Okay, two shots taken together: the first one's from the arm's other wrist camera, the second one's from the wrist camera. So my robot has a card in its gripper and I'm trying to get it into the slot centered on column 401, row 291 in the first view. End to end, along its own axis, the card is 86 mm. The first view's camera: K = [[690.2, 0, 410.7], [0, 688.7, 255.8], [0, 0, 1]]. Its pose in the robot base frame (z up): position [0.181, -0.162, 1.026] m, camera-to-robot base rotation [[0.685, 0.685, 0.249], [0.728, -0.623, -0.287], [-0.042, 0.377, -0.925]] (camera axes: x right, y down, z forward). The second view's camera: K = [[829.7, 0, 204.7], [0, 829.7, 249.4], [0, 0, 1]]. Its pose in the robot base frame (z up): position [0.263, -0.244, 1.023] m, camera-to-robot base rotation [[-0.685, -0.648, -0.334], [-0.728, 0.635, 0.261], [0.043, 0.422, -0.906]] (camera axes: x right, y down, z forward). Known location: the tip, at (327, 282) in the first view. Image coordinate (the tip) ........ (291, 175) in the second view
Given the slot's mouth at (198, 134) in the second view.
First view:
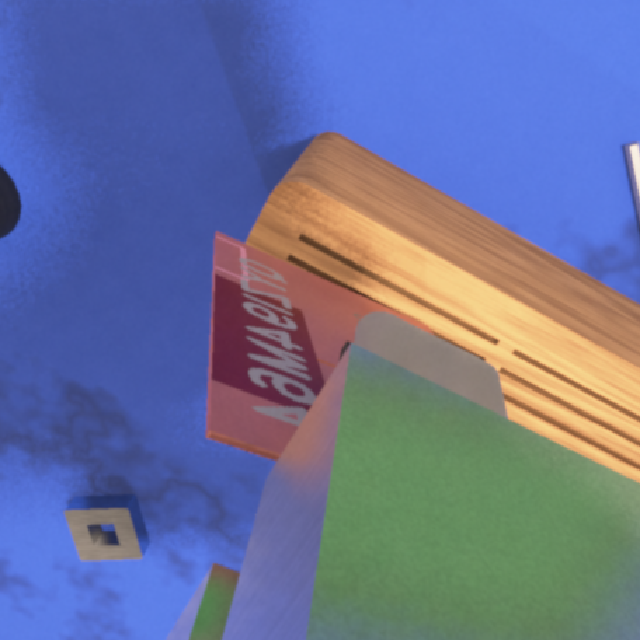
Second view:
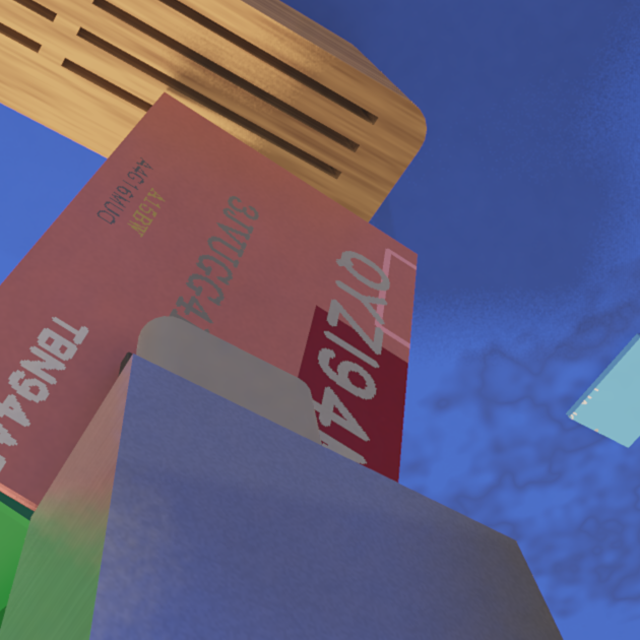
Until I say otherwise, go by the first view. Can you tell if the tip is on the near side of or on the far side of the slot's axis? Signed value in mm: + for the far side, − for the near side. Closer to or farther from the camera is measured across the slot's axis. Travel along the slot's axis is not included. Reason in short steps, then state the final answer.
The first view: tip at (327, 282), slot at (401, 291)
The second view: tip at (291, 175), slot at (198, 134)
Let g be the gap along the axis, d the offset away from the first view's camera, and s the offset to the right in the first view
s ≈ -17.2 mm
In the first view it looks 0.2 mm out along the axis: 0.43 g + 0.9 d + 0.11 s = 0.2
In the second view it looks 9.1 mm out along the axis: 0.3 g - 0.9 d - 0.33 s = 9.1
Solving: g = 7.6 mm, d = -1.3 mm
Answer: -1.3

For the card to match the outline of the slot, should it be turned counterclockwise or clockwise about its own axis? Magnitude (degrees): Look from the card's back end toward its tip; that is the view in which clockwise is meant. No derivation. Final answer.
0°

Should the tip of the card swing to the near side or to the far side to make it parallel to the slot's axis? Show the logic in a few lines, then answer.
Tip at (327, 282)
30 mm back along its center line: (350, 330)
If it were straight, that would be at (302, 348)
The difference has a component of 24.5 px to the near side
At about 4.65 px/mm, that's 24.5 / 4.65 = 5.3 mm
Its back end leans asin(5.3 / 30) = 10° that way, so its tip points to the far side
Answer: Near side

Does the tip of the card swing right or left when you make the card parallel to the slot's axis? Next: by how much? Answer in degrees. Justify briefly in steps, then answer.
Tip at (327, 282)
30 mm back along its center line: (350, 330)
If it were straight, that would be at (302, 348)
The difference has a component of 41.8 px right
At about 5.36 px/mm, that's 41.8 / 5.36 = 7.8 mm
Its back end leans asin(7.8 / 30) = 15° that way, so its tip points left
Answer: Right, 15°
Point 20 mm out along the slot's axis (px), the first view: (396, 330)
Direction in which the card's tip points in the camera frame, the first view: [-0.25, -0.26, 0.93]
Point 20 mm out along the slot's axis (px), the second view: (202, 171)
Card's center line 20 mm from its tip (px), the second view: (270, 229)
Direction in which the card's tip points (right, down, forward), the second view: [0.25, -0.50, 0.83]
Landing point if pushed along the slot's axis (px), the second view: (285, 161)
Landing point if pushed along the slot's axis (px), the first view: (332, 269)

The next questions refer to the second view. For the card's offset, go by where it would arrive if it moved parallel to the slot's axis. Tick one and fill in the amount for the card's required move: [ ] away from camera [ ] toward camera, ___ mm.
Toward camera, 9.6 mm

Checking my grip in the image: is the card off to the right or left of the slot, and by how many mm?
Right, 14.4 mm

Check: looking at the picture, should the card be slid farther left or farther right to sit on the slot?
Farther left

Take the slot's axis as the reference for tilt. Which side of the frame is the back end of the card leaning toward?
Left
